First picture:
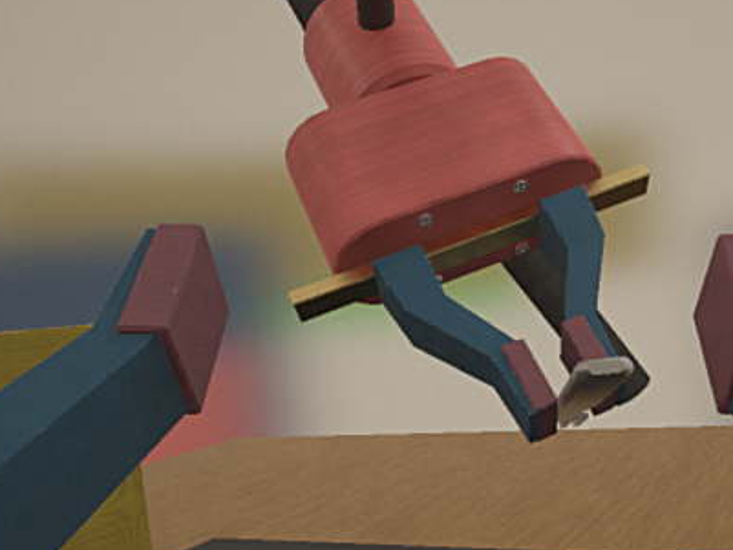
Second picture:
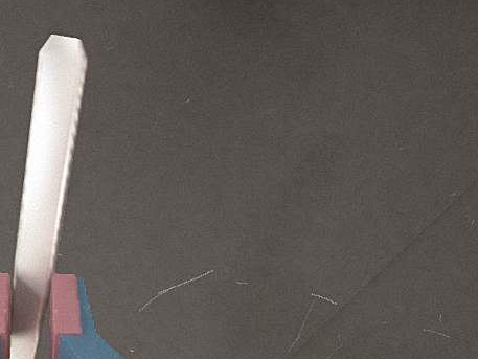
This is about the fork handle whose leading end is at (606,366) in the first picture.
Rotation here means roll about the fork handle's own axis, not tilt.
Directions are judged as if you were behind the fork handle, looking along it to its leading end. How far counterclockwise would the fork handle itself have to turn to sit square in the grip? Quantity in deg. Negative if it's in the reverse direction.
-18
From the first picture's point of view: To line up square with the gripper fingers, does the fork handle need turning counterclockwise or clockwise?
Counterclockwise
